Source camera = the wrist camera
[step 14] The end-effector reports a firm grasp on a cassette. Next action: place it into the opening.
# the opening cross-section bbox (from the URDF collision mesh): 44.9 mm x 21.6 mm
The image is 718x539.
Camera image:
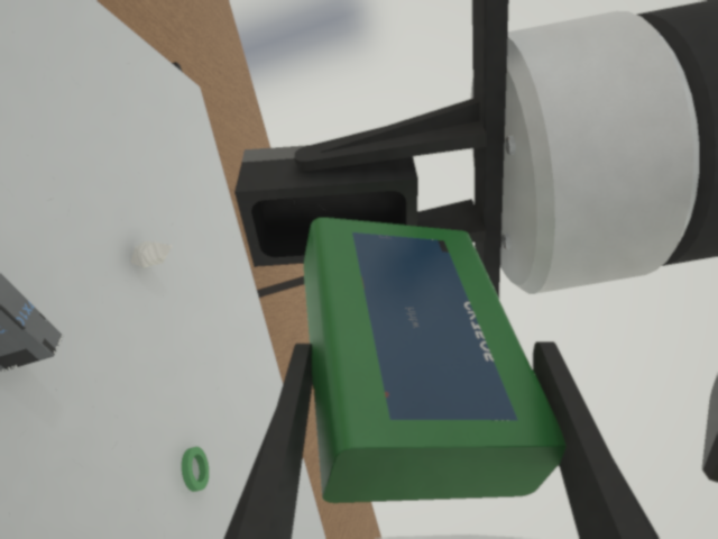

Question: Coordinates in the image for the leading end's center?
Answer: (386, 252)
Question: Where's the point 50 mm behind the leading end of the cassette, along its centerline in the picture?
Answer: (432, 421)
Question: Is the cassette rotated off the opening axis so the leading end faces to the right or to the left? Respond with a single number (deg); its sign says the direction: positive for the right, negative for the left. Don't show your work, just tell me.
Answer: -5
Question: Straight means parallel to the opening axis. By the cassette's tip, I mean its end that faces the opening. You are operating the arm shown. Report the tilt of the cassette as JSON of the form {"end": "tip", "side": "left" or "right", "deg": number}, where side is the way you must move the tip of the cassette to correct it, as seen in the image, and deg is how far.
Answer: {"end": "tip", "side": "right", "deg": 5}
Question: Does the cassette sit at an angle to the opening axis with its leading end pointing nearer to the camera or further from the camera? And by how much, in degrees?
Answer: 0°
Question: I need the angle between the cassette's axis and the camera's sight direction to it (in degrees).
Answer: 41°
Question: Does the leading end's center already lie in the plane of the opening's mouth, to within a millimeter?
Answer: no
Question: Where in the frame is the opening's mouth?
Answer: (331, 225)
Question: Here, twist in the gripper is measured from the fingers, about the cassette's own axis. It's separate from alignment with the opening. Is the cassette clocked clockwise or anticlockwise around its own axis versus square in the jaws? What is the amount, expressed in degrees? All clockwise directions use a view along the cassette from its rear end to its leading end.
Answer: clockwise, 15°
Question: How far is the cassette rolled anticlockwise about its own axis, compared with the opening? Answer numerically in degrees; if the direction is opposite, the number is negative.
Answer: -15
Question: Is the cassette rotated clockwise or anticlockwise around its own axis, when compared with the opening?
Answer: clockwise
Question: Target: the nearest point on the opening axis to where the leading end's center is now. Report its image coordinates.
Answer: (331, 274)
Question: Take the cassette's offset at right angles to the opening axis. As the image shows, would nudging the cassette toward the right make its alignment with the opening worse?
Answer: Yes
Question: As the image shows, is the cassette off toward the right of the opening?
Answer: Yes
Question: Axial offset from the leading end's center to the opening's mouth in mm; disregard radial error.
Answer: 21.2 mm
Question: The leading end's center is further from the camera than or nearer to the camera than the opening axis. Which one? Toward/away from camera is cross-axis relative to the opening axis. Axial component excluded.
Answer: nearer
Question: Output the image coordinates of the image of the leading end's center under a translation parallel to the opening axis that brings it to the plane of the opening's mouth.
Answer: (380, 204)
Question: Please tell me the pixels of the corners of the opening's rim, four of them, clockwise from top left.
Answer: (248, 201), (406, 189), (406, 248), (262, 258)
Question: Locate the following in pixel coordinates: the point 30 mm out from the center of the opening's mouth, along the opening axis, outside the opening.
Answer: (331, 297)
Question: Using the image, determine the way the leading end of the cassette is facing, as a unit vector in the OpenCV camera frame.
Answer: [-0.13, -0.66, 0.74]
